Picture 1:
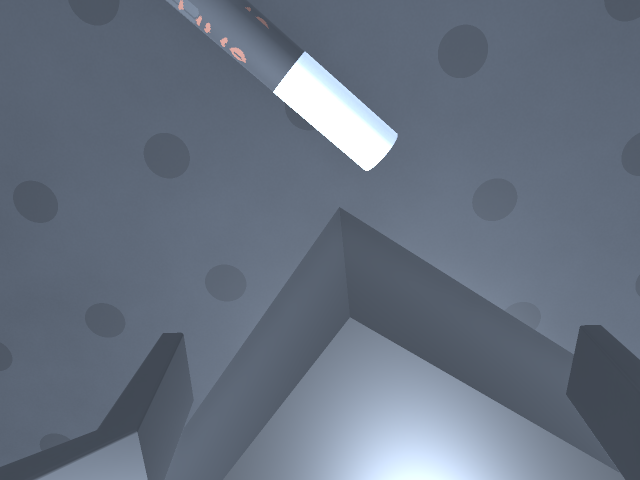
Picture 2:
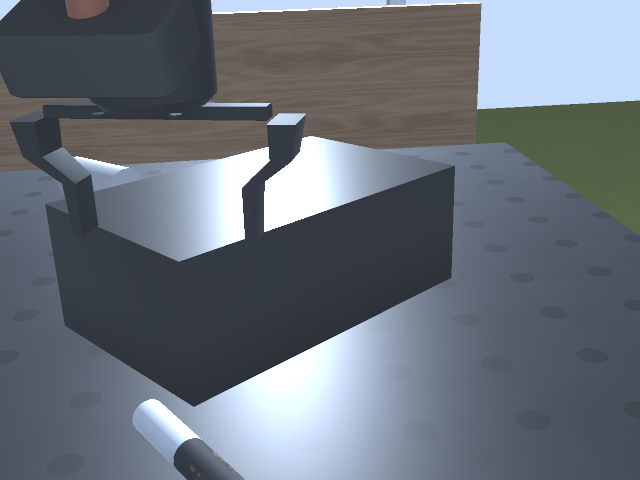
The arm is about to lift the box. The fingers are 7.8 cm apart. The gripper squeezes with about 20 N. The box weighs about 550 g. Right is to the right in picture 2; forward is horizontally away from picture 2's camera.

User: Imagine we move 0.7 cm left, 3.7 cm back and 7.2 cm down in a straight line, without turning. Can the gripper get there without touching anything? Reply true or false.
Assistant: true
